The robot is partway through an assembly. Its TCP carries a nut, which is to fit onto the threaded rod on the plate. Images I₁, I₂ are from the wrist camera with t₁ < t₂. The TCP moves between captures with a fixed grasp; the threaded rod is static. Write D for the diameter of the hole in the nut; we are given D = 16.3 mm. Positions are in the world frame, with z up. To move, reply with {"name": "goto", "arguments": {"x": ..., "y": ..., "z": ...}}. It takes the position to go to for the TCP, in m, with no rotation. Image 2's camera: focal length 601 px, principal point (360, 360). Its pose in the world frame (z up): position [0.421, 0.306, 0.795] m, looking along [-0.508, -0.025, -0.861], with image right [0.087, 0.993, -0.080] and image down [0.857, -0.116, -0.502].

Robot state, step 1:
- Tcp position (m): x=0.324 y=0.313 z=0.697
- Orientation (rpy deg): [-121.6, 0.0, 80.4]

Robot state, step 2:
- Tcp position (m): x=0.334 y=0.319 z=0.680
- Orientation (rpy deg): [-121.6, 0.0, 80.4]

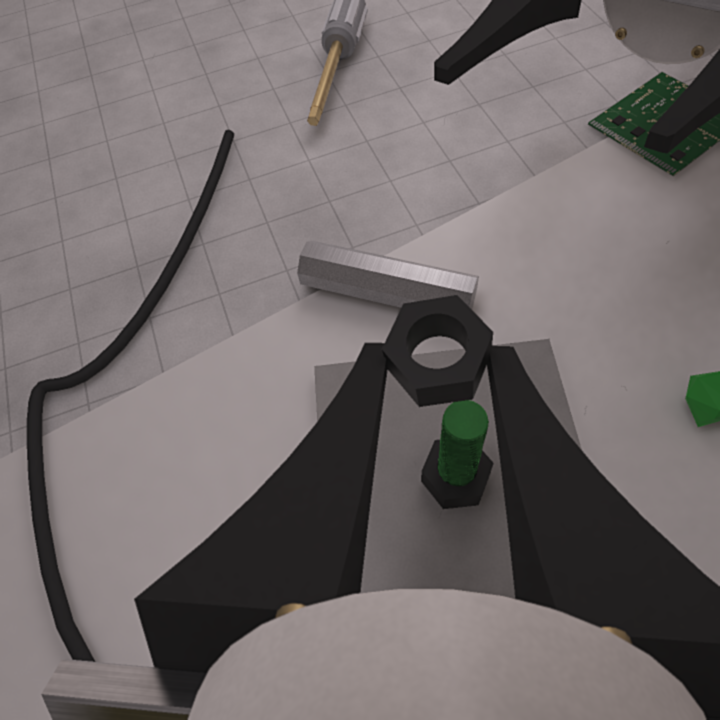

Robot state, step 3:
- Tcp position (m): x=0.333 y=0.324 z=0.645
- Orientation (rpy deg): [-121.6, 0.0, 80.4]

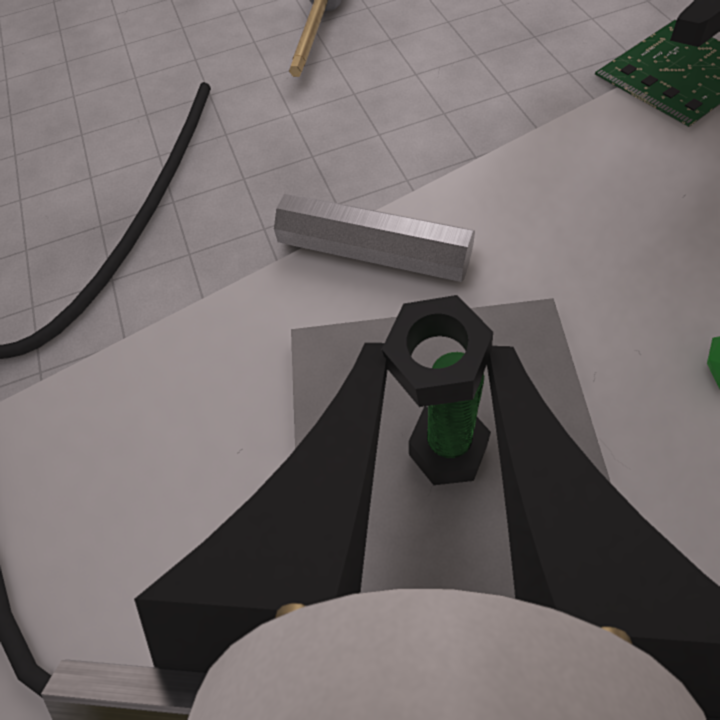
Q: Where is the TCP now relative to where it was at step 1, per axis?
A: x=0.009 y=0.011 z=-0.052
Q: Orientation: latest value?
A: [-121.6, 0.0, 80.4]
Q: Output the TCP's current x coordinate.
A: 0.333 m
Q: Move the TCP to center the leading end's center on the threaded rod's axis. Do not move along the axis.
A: {"name": "goto", "arguments": {"x": 0.335, "y": 0.329, "z": 0.645}}
